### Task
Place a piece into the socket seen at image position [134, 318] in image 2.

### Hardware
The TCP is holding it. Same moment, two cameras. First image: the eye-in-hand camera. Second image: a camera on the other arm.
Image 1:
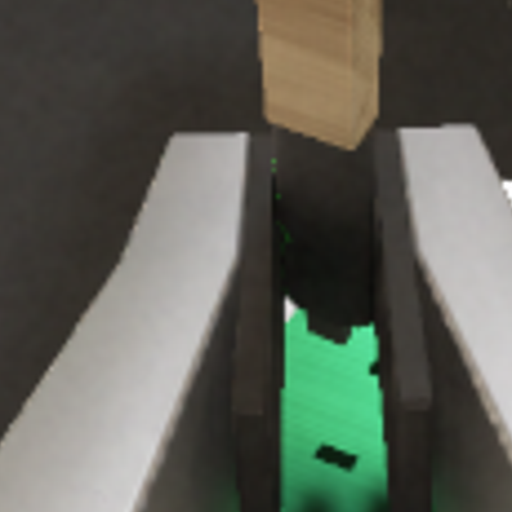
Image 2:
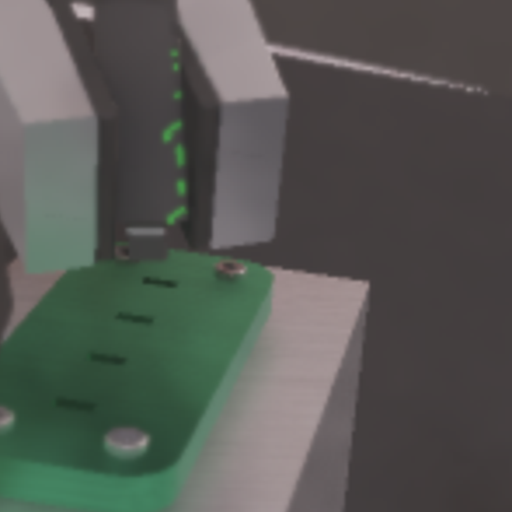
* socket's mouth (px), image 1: [336, 457]
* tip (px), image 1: [329, 333]
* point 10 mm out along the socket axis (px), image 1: [323, 394]
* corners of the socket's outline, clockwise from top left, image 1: [321, 442], [360, 457], [351, 472], [312, 457]
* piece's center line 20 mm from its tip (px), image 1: [325, 192]
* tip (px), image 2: [149, 258]
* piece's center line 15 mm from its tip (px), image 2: [141, 122]
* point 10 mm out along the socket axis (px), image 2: [140, 236]
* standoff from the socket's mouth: 10.2 mm
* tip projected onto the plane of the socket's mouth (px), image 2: [143, 344]
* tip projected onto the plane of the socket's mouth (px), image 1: [341, 398]
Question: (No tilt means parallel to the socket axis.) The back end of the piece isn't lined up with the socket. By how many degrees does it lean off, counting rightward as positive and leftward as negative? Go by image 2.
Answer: -7°
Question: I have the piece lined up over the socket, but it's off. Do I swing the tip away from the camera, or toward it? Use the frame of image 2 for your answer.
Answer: Away from the camera.
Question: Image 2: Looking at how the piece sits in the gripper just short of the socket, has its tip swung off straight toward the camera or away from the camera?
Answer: Its tip has swung 2° toward the camera.
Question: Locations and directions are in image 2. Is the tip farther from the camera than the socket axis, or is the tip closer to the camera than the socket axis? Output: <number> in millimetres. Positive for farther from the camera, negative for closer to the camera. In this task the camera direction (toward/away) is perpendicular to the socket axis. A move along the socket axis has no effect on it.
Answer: -6.9
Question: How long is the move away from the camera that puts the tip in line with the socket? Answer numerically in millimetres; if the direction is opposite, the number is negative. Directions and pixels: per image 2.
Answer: 6.9
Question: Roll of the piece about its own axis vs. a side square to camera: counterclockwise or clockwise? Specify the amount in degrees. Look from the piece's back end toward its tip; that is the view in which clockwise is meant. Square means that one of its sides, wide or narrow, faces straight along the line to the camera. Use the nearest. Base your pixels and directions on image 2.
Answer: Unclear from this view: somewhere between 29° clockwise and 15° counterclockwise. I'd look again from closer, or from another side.
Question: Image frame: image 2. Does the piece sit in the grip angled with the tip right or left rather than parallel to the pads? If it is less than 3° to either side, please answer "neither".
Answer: neither
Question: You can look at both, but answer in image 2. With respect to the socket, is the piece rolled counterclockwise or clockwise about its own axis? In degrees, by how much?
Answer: Can't tell exactly from this view: probably between 14° clockwise and 16° counterclockwise. A closer look or another angle would help.
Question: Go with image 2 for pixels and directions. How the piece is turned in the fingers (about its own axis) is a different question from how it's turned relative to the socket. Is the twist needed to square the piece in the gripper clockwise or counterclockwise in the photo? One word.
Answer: counterclockwise
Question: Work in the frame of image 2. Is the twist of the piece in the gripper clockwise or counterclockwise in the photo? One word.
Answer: clockwise
